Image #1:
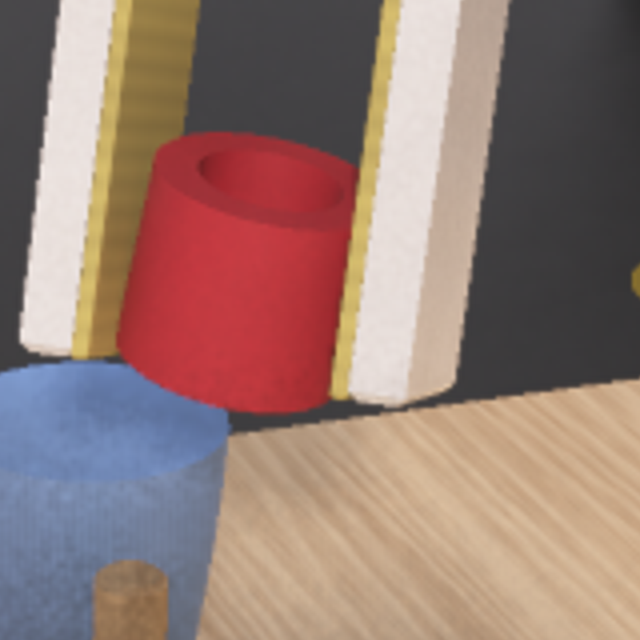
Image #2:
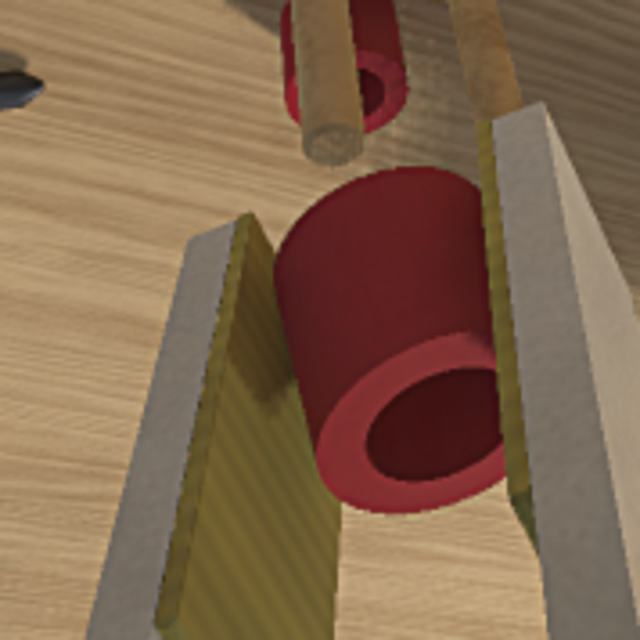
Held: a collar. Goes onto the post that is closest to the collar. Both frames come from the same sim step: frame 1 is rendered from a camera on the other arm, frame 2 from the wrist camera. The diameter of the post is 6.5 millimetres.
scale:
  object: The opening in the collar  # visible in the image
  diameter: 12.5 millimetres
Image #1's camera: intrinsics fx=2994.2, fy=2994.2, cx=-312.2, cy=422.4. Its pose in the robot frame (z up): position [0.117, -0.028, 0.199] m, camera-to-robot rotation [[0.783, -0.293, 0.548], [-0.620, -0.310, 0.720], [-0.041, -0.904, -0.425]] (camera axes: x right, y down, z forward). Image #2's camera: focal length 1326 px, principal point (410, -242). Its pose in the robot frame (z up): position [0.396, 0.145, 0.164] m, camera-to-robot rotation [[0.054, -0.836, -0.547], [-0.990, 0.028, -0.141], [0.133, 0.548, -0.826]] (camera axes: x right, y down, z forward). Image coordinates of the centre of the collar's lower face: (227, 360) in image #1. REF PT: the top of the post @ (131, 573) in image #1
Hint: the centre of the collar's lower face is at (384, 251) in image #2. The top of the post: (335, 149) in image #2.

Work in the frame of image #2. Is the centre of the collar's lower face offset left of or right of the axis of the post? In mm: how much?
3.5 mm right

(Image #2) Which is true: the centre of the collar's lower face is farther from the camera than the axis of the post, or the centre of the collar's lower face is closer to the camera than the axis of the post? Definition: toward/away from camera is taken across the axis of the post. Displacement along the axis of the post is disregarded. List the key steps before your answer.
Image #2: leading end at (384, 251), post at (335, 149)
Image #1: leading end at (227, 360), post at (131, 573)
Let g be the gap along the axis, d the offset away from image #2's camera, and s the offset to the right in image #2
s ≈ 3.5 mm
In image #2 it looks 8.9 mm out along the axis: 0.76 g + 0.64 d - 0.01 s = 8.9
In image #1 it looks 18.7 mm out along the axis: 0.88 g - 0.38 d - 0.28 s = 18.7
Solving: g = 18.8 mm, d = -8.3 mm
Answer: closer

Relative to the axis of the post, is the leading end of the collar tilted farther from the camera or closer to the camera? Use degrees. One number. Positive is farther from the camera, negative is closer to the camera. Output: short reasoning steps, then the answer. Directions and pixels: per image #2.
If it were straight, the collar would be seen about 54° from end-on
It's seen about 50° from end-on
Its back end leans 54 - 50 = 4° closer to the camera, so its leading end points farther from the camera
Answer: 4

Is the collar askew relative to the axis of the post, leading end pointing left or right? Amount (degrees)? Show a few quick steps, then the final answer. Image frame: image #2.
Leading end at (384, 251)
10 mm back along its center line: (417, 347)
If it were straight, that would be at (399, 358)
The difference has a component of 19.5 px right
At about 12.49 px/mm, that's 19.5 / 12.49 = 1.6 mm
Its back end leans asin(1.6 / 10) = 9° that way, so its leading end points left
Answer: 9° left

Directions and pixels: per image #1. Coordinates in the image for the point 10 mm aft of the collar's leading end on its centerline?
(252, 256)

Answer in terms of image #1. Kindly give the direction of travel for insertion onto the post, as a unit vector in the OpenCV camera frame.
[0.04, 0.90, 0.42]

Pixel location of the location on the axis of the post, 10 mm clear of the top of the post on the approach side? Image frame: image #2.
(344, 233)

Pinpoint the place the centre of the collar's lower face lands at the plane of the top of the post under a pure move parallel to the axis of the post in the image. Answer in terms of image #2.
(362, 87)

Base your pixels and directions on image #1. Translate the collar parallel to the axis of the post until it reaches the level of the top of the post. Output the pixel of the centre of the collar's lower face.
(220, 552)

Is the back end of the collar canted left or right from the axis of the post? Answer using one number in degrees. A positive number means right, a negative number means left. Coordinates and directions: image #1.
10

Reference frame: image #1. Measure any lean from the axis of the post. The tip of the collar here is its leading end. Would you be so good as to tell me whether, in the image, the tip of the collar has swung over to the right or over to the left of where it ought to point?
It has swung 10° over to the left.

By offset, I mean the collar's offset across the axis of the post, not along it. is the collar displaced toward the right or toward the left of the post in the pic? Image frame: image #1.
toward the right
